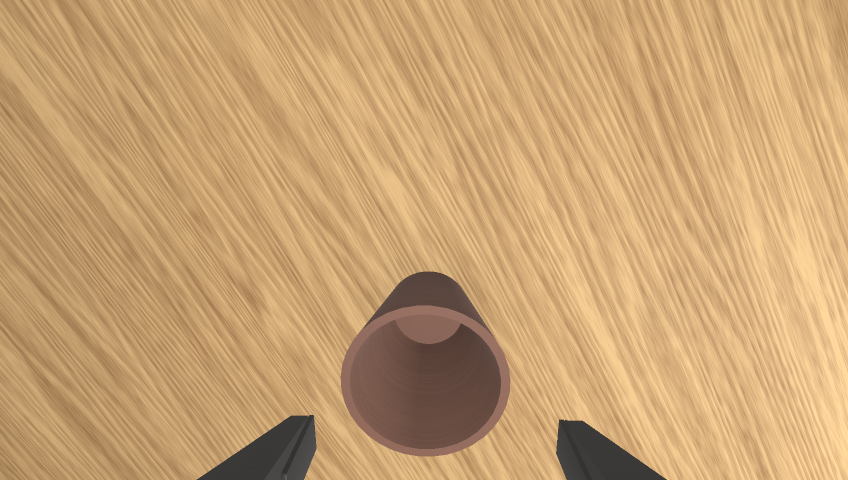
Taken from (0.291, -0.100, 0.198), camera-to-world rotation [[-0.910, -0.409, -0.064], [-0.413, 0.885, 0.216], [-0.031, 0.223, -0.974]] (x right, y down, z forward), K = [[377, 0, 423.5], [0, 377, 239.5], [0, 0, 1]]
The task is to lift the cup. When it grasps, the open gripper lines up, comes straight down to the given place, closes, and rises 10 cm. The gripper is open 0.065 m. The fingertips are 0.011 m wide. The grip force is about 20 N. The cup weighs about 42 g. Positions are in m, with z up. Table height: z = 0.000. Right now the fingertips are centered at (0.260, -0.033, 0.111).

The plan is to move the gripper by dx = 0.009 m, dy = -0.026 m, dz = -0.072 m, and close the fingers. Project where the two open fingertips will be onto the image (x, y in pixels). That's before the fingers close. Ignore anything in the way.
(367, 262) and (516, 262)

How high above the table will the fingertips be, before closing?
0.039 m

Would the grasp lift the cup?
No
